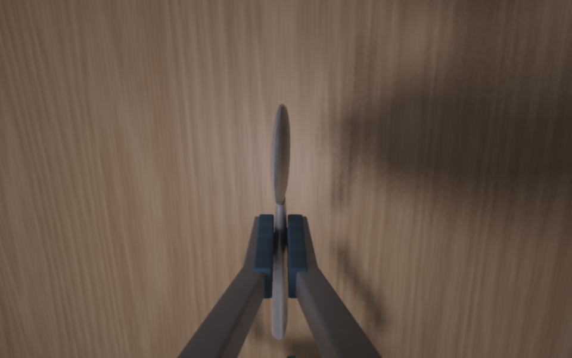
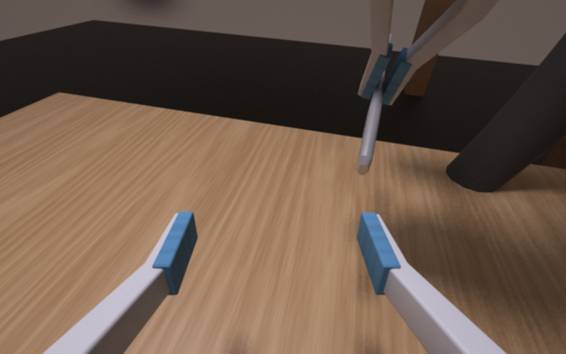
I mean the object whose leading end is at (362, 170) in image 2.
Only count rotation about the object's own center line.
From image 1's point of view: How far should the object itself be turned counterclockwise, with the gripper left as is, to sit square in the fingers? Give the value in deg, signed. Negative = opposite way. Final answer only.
10
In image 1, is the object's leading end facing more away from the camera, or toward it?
Away
